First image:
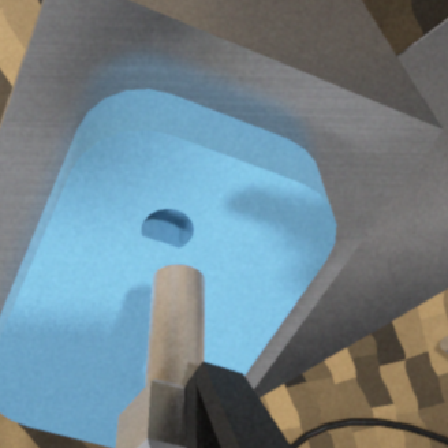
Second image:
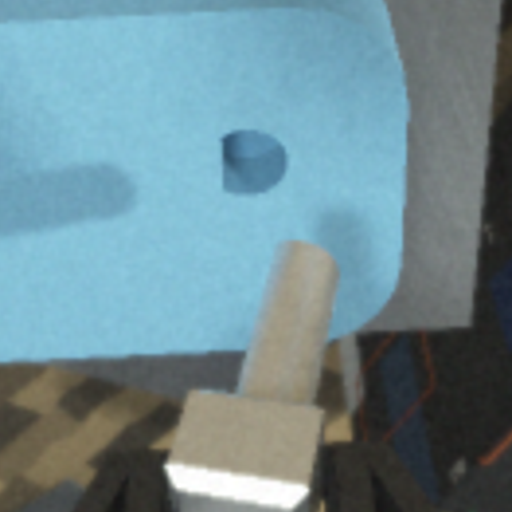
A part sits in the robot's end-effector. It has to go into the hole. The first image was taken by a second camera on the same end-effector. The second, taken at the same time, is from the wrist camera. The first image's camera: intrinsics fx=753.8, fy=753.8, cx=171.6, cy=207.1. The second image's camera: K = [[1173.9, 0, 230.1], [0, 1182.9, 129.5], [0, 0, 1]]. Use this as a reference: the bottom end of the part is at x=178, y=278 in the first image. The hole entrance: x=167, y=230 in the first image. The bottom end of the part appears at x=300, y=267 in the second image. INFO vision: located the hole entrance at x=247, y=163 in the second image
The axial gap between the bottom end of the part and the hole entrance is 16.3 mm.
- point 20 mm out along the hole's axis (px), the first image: x=169, y=318
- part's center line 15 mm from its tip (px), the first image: x=174, y=376
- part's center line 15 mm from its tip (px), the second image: x=268, y=398
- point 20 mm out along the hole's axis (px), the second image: x=254, y=301
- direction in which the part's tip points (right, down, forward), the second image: [0.21, -0.60, 0.77]
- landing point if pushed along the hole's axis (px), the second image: x=289, y=157
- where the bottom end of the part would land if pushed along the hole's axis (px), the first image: x=176, y=209

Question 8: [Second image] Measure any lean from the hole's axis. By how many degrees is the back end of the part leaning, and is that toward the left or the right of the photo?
14°, toward the left.

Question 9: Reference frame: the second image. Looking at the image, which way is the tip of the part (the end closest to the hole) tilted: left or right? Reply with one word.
right

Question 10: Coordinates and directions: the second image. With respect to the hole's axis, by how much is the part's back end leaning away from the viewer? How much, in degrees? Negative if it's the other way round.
2

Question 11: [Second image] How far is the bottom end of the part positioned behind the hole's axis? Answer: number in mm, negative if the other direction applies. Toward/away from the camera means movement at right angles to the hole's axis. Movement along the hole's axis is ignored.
-0.3

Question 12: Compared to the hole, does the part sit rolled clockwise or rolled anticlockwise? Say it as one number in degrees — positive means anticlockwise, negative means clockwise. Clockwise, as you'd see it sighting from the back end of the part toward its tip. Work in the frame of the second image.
-1
